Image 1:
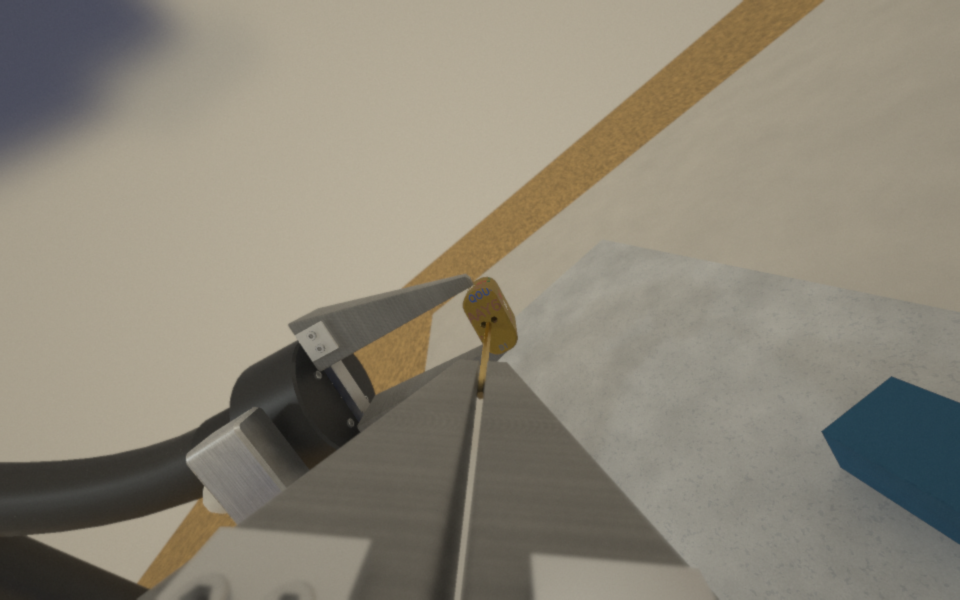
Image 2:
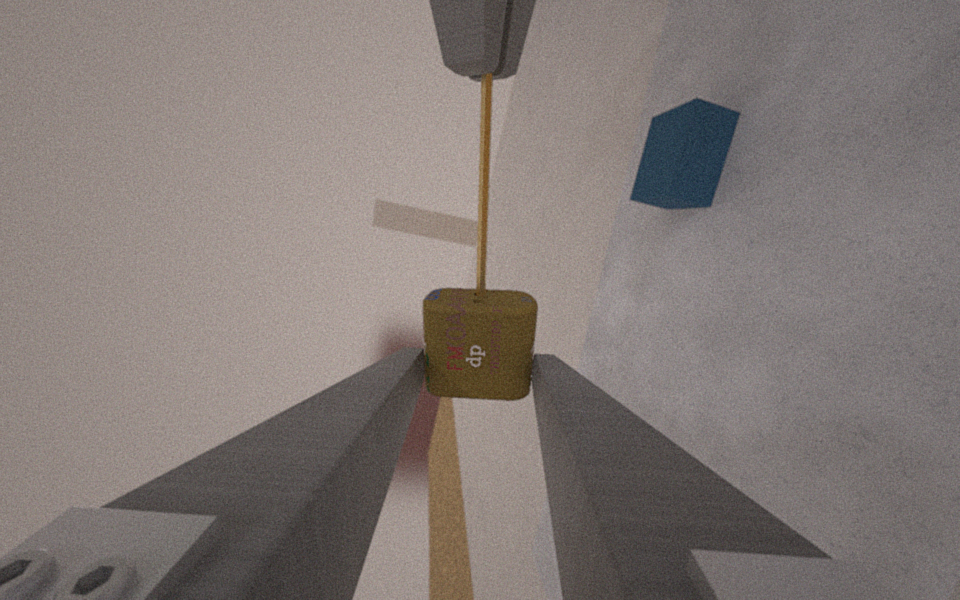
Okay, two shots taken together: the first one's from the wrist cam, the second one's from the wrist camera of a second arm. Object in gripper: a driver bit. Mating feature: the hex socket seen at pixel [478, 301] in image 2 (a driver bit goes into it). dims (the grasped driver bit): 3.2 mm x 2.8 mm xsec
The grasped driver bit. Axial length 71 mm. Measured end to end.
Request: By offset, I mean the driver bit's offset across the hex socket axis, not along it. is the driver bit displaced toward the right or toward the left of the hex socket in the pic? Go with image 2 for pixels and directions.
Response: toward the right
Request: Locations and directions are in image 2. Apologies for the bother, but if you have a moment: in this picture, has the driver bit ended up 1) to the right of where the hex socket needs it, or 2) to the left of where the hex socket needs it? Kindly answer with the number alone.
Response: 1
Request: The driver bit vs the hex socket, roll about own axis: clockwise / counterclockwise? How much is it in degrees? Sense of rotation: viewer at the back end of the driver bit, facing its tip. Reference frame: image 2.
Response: Unclear from this view: somewhere between 37° clockwise and 2° counterclockwise. A closer look or another angle would help.
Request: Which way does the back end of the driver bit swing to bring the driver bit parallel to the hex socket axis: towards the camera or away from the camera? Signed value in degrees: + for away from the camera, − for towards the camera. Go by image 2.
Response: 0
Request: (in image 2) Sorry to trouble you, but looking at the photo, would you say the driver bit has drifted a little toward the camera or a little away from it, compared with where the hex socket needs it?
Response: away
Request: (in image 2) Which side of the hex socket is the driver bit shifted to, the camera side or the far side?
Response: The far side, 2.5 mm.
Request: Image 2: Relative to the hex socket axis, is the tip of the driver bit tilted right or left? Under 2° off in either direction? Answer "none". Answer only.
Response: none
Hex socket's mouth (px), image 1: [484, 324]
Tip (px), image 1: [488, 324]
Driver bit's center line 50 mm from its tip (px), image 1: [484, 366]
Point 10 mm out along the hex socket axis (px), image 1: [483, 331]
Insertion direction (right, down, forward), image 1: [0.06, -0.24, 0.97]
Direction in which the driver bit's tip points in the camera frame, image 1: [0.06, -0.24, 0.97]
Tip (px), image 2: [480, 295]
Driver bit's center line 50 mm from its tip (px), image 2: [485, 122]
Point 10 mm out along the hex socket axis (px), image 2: [479, 270]
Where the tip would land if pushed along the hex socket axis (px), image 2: [480, 298]
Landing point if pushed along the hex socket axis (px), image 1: [488, 323]
